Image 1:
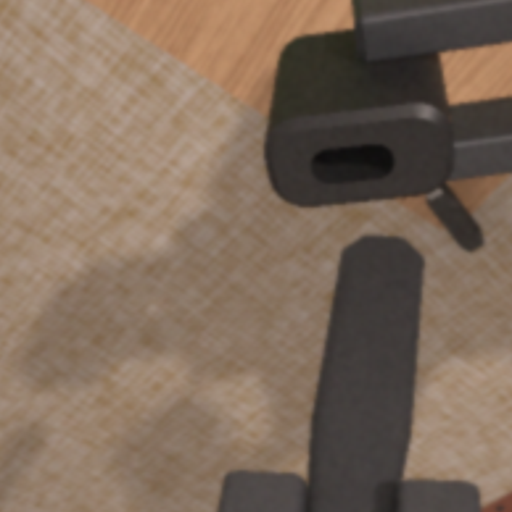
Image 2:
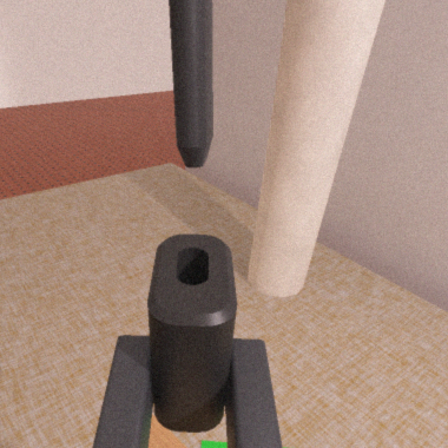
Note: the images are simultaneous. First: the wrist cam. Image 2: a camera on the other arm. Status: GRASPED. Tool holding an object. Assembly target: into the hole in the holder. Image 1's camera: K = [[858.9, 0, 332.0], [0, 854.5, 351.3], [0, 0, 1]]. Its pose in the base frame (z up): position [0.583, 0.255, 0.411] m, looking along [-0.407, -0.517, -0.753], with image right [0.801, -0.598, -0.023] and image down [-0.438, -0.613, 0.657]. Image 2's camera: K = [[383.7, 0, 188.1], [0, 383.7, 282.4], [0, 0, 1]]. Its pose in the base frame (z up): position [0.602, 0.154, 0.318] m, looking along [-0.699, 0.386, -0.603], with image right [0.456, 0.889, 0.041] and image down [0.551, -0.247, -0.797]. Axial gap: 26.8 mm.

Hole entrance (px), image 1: (352, 164)
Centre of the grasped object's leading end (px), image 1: (384, 243)
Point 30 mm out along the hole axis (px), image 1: (351, 258)
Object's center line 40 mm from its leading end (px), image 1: (360, 434)
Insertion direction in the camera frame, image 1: [0.02, -0.67, 0.74]
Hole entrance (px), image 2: (192, 265)
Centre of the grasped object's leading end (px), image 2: (196, 162)
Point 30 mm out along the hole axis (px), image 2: (196, 136)
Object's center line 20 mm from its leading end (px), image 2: (192, 34)
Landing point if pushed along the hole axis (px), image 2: (192, 278)
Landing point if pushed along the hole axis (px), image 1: (381, 160)

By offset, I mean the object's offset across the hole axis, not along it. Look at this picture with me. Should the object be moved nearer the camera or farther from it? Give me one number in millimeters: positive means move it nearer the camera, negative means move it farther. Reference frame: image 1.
-0.7 mm

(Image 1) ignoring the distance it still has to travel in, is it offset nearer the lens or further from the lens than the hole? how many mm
nearer the lens, 0.7 mm

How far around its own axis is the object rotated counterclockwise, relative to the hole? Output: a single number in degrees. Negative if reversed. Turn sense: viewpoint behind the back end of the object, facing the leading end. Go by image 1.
-9

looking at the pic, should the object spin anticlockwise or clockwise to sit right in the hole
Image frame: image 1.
anticlockwise

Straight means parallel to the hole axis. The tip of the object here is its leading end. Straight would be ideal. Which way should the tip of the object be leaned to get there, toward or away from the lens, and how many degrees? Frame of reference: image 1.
Away from the lens, 4°

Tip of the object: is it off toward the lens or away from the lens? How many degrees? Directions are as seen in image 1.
Toward the lens, 4°

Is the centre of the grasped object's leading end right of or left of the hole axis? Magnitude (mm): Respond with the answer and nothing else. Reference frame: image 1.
Right, 5.4 mm

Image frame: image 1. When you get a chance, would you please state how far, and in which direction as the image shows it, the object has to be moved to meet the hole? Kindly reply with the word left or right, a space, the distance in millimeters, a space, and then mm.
left 5.4 mm

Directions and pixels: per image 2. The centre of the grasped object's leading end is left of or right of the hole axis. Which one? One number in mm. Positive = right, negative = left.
0.1

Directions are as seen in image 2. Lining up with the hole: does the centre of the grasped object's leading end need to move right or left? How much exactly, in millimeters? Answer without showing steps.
Left, 0.1 mm

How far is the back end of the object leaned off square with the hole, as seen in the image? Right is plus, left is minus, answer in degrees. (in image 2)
-3°
